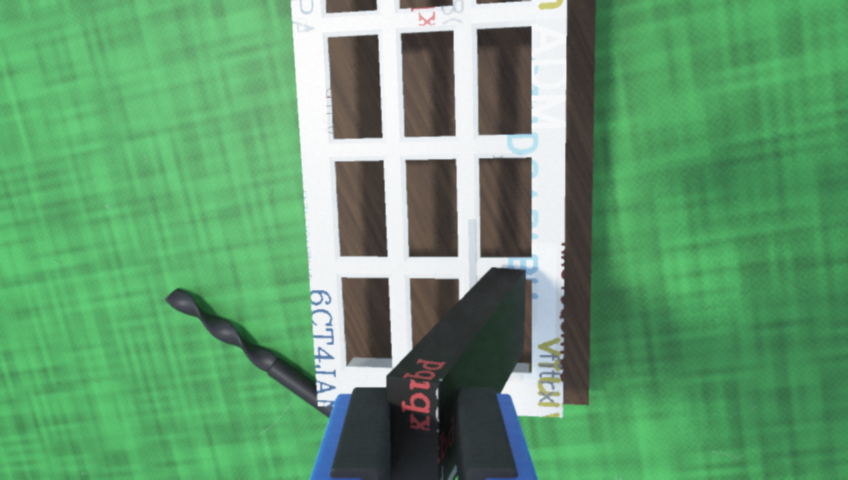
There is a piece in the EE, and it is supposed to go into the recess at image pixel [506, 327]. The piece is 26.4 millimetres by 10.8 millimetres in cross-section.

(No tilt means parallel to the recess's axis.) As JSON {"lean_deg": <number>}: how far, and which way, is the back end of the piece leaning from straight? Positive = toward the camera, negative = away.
{"lean_deg": -3}
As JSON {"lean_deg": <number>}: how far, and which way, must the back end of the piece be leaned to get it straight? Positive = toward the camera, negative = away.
{"lean_deg": 3}
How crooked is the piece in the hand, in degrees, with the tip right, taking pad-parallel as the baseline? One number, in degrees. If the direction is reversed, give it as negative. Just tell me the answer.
+20
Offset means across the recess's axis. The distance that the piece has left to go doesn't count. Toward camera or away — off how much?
8.9 mm toward the camera.
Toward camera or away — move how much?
8.9 mm away from the camera.
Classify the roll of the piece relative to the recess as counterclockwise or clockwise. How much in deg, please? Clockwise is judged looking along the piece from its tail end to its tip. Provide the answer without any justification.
clockwise, 2°
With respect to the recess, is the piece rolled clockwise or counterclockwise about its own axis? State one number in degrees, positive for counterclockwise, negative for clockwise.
-2
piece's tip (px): (508,308)
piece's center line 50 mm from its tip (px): (463,371)
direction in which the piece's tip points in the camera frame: [0.34, -0.21, 0.92]
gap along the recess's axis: 8.0 mm
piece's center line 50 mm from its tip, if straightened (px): (499,369)
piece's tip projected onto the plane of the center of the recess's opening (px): (509,301)
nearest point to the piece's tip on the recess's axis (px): (505,335)
